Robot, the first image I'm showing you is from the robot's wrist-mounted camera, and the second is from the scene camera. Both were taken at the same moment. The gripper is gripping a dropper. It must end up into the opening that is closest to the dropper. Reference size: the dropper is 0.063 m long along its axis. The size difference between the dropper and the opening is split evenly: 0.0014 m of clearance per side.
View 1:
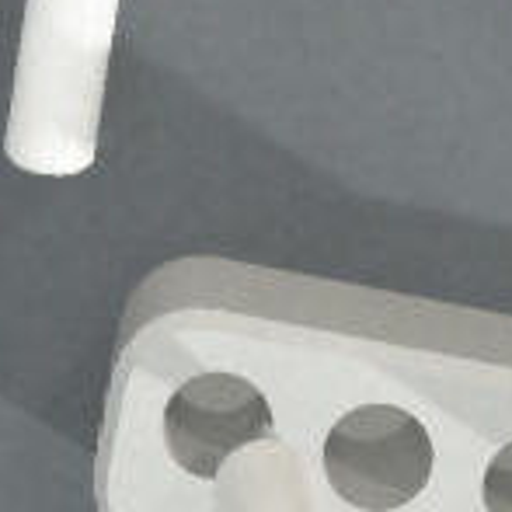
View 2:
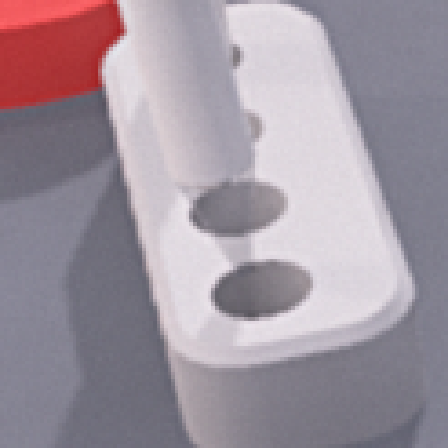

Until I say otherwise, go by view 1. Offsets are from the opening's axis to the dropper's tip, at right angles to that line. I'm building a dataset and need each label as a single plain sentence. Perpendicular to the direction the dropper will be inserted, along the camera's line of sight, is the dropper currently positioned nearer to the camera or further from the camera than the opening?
It is positioned nearer to the camera.

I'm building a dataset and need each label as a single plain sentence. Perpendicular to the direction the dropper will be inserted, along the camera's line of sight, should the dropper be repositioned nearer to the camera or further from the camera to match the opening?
It should be repositioned further from the camera.

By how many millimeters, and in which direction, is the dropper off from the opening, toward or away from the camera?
0.7 mm toward the camera

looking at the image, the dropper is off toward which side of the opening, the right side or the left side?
the right side

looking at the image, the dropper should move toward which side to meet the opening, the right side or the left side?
the left side

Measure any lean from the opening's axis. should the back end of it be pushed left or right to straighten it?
left

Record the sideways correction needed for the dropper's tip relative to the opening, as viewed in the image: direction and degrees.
Right, 4°

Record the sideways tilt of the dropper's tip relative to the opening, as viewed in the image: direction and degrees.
Left, 4°

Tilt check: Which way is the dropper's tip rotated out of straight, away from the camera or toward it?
The tip is rotated 4° away from the camera.

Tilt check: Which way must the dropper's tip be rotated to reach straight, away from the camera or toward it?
The tip must be rotated 4° toward the camera.
